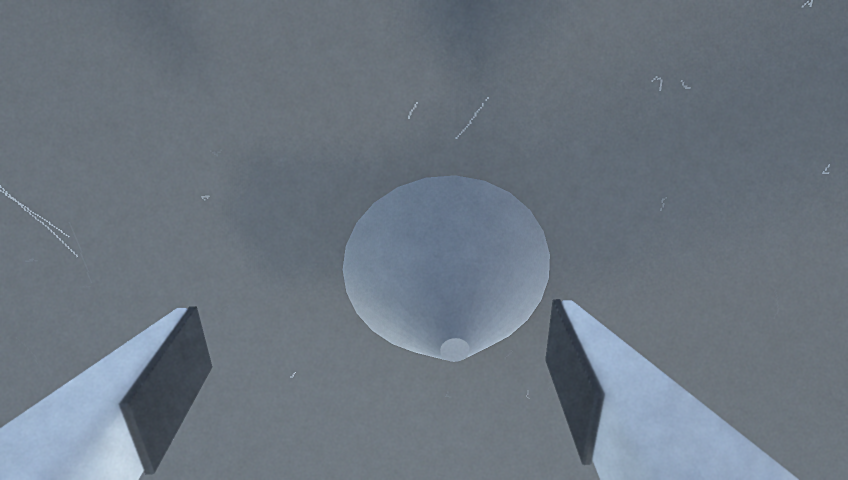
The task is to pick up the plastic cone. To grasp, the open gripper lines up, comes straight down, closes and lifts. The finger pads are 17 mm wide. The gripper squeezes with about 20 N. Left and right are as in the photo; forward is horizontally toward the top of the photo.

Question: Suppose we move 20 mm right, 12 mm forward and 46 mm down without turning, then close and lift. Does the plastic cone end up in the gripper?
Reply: No.

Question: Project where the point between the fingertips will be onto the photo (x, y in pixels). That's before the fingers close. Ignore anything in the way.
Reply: (455, 204)

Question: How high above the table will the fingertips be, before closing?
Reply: 28 mm
